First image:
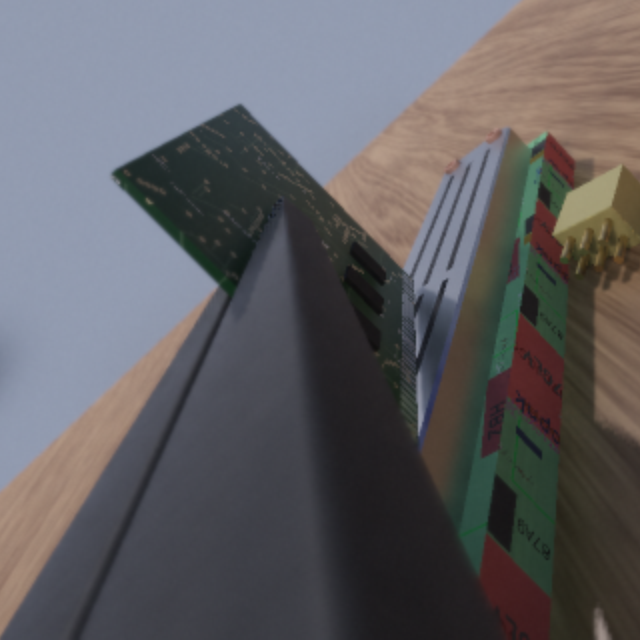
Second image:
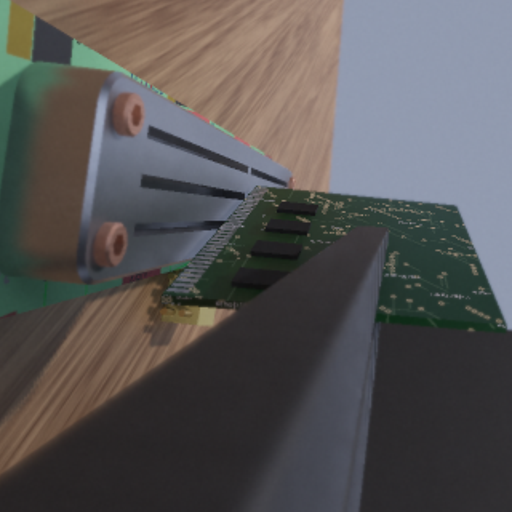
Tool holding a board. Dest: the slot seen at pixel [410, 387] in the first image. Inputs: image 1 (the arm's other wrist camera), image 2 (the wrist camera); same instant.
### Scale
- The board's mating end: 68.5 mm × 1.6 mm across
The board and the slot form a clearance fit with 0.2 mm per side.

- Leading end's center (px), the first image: (413, 353)
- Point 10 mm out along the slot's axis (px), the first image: (371, 347)
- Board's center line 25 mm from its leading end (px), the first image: (318, 257)
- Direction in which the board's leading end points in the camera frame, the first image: [0.70, 0.71, 0.06]
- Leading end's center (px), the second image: (220, 228)
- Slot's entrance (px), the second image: (203, 225)
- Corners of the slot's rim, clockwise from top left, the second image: (137, 223), (240, 220), (240, 227), (135, 236)
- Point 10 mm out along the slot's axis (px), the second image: (251, 231)
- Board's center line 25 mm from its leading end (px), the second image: (333, 239)
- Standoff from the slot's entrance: 1.9 mm
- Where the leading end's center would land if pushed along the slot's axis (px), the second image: (212, 227)
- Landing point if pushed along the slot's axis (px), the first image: (420, 360)

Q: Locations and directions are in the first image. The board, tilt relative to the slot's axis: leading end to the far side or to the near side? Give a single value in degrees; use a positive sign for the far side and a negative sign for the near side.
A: -1

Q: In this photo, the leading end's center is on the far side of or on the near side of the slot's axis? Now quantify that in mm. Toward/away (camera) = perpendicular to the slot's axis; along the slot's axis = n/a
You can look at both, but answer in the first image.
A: 5.0 mm to the far side

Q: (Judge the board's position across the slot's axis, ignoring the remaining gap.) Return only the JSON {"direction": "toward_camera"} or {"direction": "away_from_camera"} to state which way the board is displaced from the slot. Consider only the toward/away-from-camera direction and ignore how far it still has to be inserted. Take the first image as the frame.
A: {"direction": "away_from_camera"}

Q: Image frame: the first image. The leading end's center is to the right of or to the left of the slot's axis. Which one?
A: Right

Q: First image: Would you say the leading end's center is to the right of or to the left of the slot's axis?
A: Right

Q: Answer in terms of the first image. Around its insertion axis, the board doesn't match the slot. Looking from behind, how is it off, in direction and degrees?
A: Counter-clockwise by 18°

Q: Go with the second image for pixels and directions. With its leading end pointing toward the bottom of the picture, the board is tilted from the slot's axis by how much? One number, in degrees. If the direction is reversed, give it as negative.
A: 1

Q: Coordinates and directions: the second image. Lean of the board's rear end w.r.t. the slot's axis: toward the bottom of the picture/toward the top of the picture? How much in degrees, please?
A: 1° up
